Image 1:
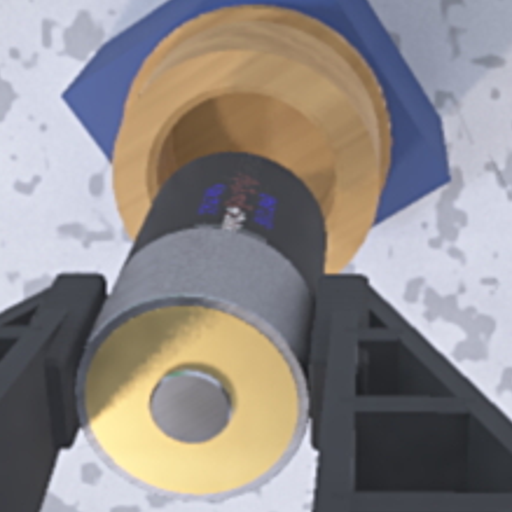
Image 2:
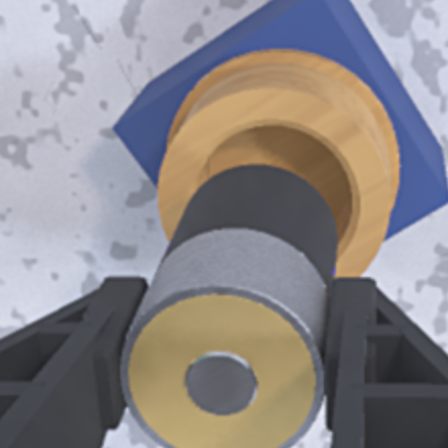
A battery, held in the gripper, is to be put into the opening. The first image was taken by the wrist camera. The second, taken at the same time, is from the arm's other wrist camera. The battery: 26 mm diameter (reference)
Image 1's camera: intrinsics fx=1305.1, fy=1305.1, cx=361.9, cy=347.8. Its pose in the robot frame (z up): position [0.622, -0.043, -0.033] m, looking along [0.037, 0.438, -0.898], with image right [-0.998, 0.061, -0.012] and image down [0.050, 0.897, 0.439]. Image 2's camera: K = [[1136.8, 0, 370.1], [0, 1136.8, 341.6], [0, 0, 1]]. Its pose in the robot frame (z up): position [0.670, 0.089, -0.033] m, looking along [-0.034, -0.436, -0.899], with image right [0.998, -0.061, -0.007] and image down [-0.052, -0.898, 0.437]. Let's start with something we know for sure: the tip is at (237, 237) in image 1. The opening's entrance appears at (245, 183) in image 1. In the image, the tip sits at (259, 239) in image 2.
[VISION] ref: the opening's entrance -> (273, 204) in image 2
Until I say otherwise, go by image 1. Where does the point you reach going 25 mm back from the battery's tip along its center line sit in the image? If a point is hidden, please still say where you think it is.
(217, 309)

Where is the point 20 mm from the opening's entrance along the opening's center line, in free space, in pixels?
(232, 228)

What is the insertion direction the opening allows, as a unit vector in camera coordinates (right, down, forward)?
[0.01, -0.44, 0.90]

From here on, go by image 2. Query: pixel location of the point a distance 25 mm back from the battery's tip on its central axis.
(243, 300)

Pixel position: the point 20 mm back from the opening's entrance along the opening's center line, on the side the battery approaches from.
(263, 243)

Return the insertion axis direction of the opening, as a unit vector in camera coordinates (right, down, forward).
[0.01, -0.44, 0.90]

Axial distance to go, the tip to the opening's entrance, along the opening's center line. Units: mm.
21 mm

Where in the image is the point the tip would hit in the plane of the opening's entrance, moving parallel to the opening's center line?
(270, 198)

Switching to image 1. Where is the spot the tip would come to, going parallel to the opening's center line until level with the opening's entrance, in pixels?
(250, 190)

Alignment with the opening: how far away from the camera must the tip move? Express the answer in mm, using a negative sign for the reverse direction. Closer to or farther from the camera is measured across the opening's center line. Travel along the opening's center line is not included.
-1

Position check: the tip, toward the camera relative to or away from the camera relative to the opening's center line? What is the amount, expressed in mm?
Away, 1 mm

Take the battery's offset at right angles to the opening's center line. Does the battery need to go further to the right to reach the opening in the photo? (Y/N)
N

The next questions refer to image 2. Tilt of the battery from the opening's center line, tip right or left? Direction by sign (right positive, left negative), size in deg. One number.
0
